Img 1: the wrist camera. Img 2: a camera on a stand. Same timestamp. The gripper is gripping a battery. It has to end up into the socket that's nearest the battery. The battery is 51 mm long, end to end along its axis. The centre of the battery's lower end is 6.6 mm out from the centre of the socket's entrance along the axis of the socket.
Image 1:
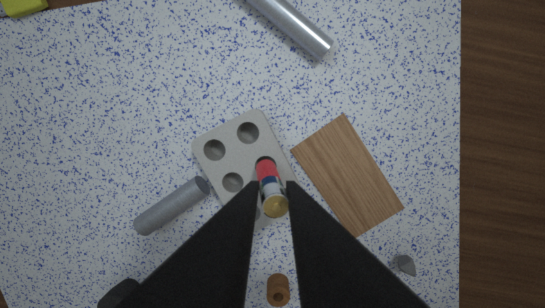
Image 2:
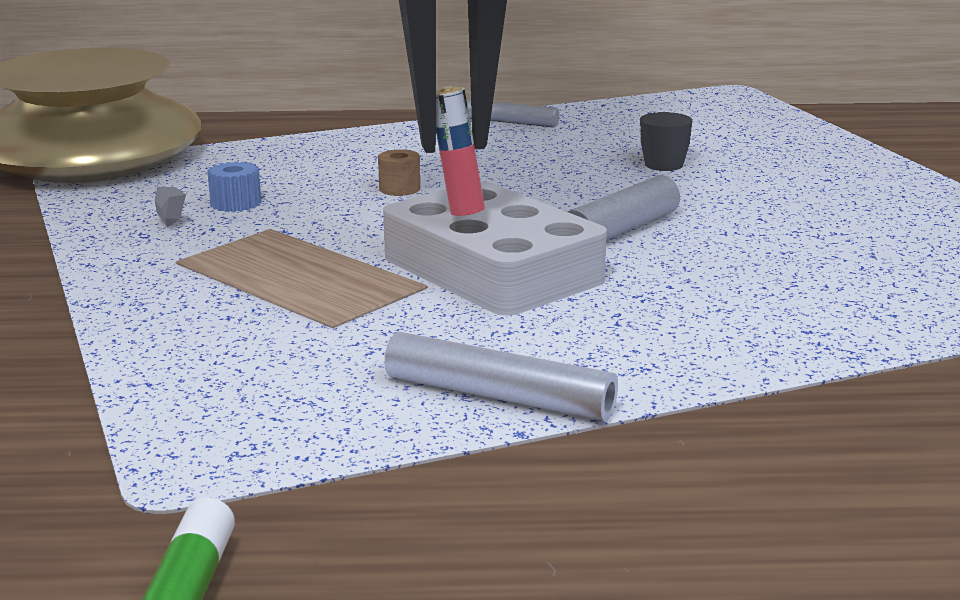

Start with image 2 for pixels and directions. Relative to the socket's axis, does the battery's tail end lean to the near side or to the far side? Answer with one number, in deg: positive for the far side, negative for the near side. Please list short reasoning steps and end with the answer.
If it were straight, the battery would be seen about 70° from end-on
It's seen about 76° from end-on
Its tail end leans 76 - 70 = 6° to the far side, so its tip points to the near side
So: 6

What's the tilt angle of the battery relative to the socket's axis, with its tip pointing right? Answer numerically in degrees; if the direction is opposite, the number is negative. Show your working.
Tip at [467, 211]
50 mm back along its center line: [446, 90]
If it were straight, that would be at [466, 91]
The difference has a component of 19.7 px left
At about 2.53 px/mm, that's 19.7 / 2.53 = 7.8 mm
Its tail end leans asin(7.8 / 50) = 9° that way, so its tip points right
So: 9

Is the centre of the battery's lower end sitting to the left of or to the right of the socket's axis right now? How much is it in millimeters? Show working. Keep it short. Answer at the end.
Tip at [467, 211], socket at [468, 226]
Gap along the axis ≈ 6.6 mm
Pushed straight in, it lands at [468, 226]
Its miss has a component of 0.8 px left
Scale that way ≈ 2.44 px/mm
Offset = 0.8 / 2.44 = 0.3 mm
So: Left, 0.3 mm
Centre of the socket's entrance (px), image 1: [265, 166]
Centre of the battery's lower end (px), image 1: [265, 168]
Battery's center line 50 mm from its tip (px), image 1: [276, 206]
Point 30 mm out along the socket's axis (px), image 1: [264, 178]
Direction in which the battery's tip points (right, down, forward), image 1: [-0.13, -0.33, 0.94]
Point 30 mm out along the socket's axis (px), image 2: [468, 156]
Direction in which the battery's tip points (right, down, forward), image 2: [0.16, 0.94, 0.29]
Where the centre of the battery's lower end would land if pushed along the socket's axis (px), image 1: [266, 166]
